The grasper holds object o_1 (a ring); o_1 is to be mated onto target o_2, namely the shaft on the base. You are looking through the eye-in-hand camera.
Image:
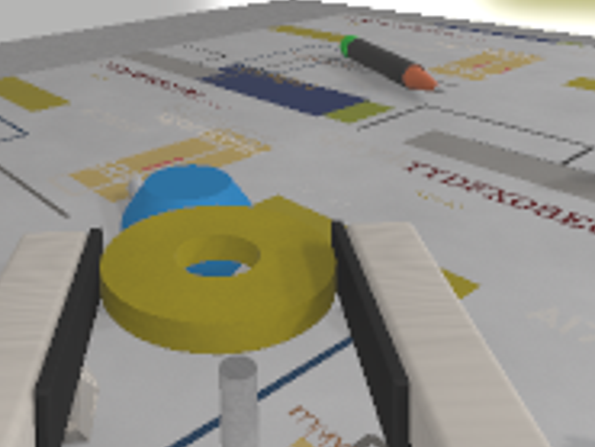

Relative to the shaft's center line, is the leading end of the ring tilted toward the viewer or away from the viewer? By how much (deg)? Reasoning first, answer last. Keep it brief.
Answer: If it were straight, the ring would be seen about 61° from end-on
It's seen about 62° from end-on
Its top leans 62 - 61 = 1° away from the viewer, so its leading end points toward the viewer
So: 1 deg toward
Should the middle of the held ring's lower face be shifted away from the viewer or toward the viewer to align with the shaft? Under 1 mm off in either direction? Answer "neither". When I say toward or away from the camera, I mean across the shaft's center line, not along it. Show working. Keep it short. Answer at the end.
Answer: Leading end at x=218, y=281, shaft at x=237, y=367
Gap along the axis ≈ 15.2 mm
Pushed straight on, it lands at x=220, y=369
Its miss has a component of 1.7 px toward the viewer
Scale that way ≈ 3.87 px/mm
Offset = 1.7 / 3.87 = 0.4 mm
So: neither
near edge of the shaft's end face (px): x=238, y=380
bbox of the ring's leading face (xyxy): [101, 228, 336, 355]
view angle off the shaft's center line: 56 deg
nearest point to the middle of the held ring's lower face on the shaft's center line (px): x=235, y=280
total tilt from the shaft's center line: 1 deg
